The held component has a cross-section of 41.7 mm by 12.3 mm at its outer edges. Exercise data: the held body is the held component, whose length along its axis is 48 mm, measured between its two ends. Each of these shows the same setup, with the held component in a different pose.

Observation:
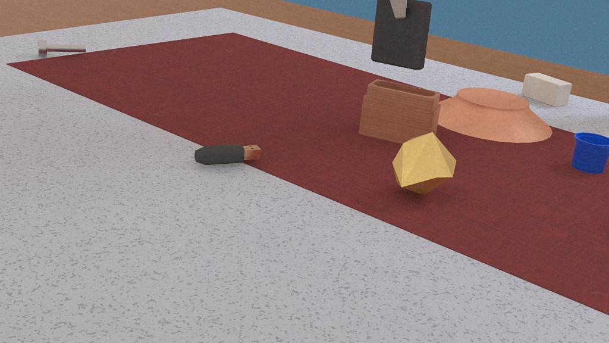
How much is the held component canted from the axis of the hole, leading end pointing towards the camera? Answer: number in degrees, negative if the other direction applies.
+3
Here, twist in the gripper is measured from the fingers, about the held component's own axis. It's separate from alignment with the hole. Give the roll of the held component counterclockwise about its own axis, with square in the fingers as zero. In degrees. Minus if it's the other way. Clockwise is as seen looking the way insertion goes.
-21
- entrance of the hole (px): (404, 88)
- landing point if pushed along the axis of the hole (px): (393, 86)
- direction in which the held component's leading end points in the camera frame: [-0.08, 0.94, 0.32]

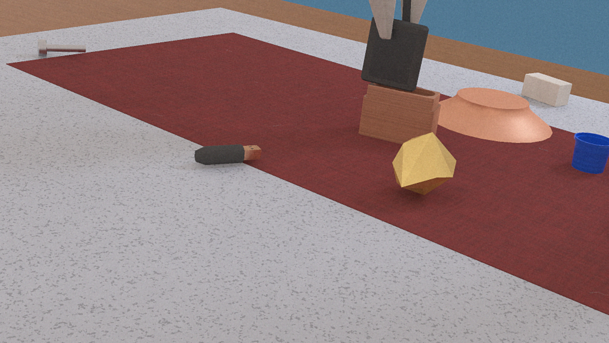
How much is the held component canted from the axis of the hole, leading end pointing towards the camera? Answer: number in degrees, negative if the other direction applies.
-1
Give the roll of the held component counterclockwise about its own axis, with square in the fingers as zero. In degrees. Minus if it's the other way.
+30
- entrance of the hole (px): (404, 88)
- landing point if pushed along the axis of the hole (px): (387, 86)
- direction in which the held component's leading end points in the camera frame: [-0.16, 0.91, 0.38]

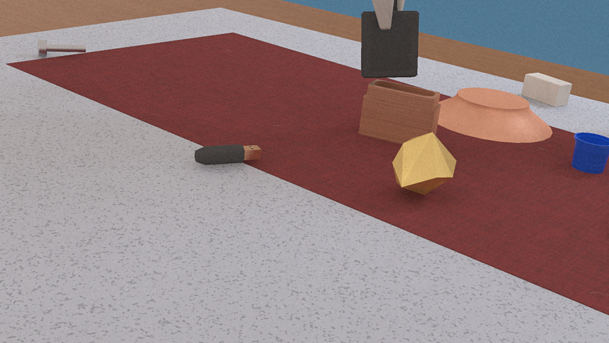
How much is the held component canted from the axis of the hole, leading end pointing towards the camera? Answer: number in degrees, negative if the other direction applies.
+5
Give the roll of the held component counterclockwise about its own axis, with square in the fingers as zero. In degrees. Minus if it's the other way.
+25
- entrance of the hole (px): (404, 88)
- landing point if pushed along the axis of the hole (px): (387, 85)
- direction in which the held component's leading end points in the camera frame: [0.01, 0.96, 0.28]

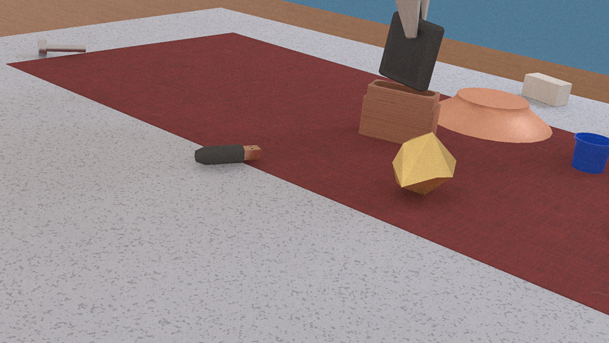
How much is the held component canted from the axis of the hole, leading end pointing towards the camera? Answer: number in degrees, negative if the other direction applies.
-2
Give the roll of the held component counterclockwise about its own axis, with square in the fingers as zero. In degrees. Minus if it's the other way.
-19
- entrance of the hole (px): (404, 88)
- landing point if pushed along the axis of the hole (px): (401, 87)
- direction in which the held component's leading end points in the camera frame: [-0.20, 0.89, 0.41]

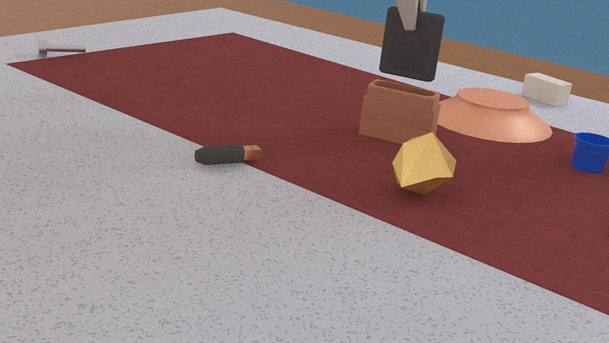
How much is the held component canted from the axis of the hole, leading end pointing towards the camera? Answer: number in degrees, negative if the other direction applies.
0
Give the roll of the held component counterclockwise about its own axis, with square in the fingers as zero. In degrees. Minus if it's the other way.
0
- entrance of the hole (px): (404, 88)
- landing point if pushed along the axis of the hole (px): (404, 88)
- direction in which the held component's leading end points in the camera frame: [-0.11, 0.92, 0.37]

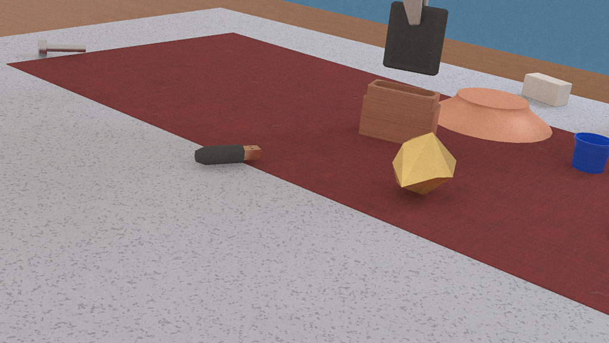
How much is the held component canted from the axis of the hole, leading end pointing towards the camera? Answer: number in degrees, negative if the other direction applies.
0
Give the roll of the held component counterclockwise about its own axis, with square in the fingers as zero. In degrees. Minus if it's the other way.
-2
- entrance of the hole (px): (404, 88)
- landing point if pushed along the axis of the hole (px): (407, 86)
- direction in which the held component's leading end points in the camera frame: [-0.10, 0.93, 0.36]

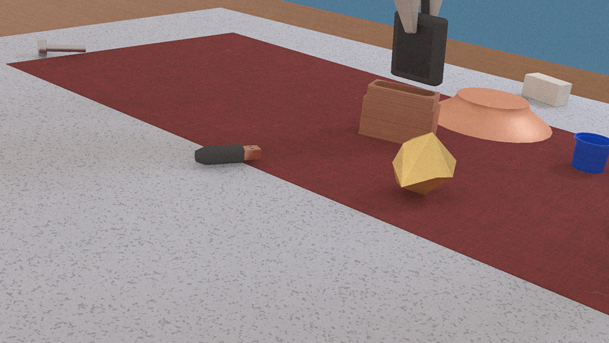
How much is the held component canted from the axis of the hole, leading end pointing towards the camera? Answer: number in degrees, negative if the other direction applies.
-5
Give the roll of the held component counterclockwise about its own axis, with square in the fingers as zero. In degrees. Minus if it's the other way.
+4
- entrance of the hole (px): (404, 88)
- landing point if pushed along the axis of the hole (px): (414, 90)
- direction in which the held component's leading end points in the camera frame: [-0.02, 0.90, 0.44]

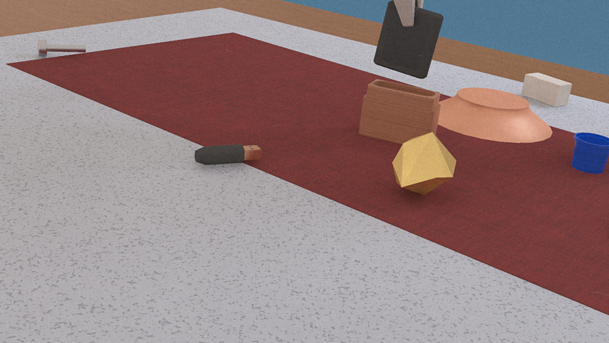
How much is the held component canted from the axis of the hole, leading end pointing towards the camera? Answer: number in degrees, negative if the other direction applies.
-2
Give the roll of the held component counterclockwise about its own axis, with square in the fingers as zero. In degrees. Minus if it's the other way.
0
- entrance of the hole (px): (404, 88)
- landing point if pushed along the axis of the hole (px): (397, 85)
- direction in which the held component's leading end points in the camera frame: [-0.21, 0.89, 0.40]
